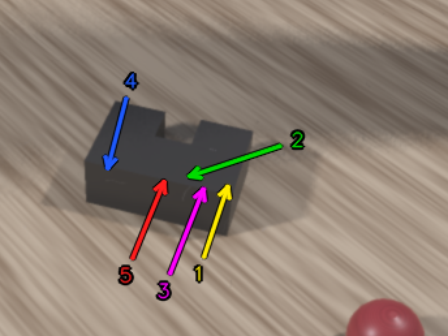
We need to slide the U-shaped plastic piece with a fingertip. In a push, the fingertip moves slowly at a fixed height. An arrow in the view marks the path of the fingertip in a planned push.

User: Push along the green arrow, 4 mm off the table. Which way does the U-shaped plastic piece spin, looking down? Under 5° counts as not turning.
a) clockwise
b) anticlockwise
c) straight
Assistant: a
